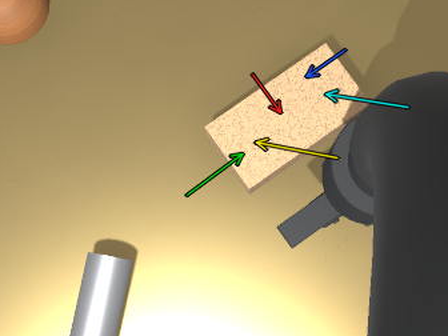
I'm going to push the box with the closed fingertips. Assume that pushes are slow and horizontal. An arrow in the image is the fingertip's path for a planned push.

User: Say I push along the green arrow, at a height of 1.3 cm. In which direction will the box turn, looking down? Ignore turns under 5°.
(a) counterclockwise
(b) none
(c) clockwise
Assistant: b
